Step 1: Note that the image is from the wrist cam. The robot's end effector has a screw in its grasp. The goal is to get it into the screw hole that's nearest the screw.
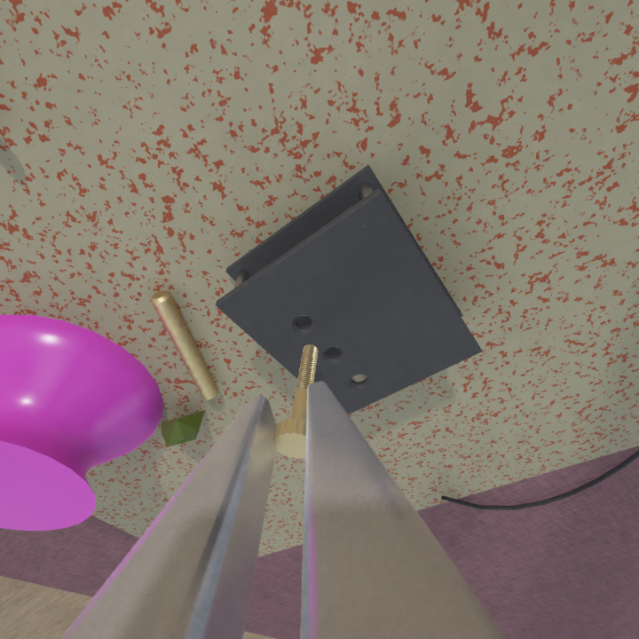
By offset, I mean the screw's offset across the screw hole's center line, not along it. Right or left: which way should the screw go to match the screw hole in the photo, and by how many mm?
Left, 2.6 mm

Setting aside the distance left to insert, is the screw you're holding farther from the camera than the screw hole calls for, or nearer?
Farther

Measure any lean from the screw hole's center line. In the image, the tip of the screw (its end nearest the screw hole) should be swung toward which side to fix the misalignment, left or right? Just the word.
left

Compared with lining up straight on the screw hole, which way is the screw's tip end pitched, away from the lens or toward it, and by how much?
Toward the lens, 3°

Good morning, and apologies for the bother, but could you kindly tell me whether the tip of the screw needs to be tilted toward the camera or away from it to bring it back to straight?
Away
